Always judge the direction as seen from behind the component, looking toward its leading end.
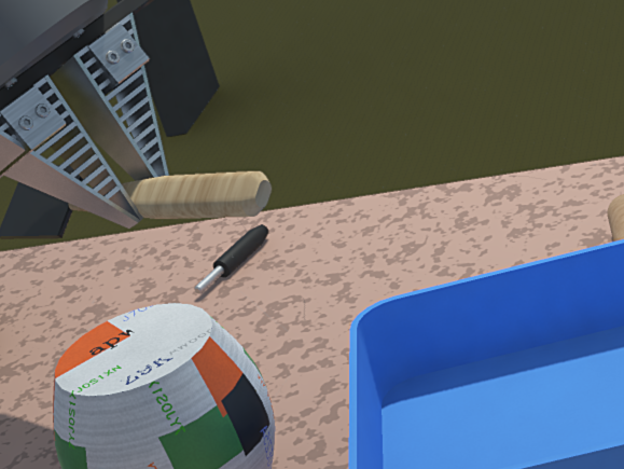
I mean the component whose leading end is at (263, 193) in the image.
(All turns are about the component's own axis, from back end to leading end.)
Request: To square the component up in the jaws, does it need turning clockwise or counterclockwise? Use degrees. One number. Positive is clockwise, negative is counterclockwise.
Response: -30
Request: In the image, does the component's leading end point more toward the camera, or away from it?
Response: toward
